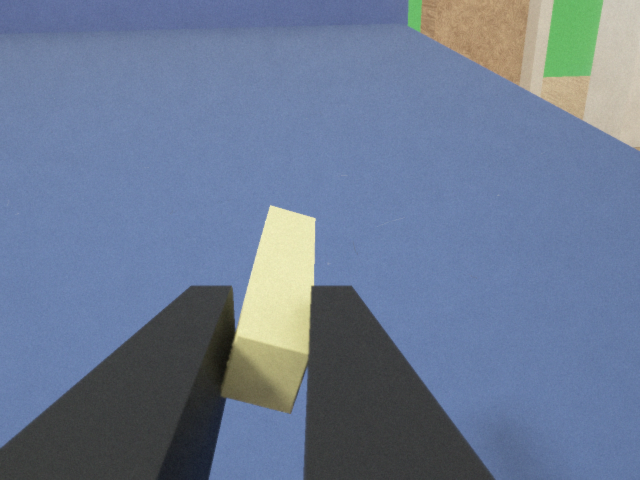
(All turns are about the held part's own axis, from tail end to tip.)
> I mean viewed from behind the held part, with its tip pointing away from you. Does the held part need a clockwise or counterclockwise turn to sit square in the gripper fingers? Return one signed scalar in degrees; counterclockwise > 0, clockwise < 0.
16.9
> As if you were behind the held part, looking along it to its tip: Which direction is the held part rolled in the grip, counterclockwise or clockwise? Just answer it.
clockwise
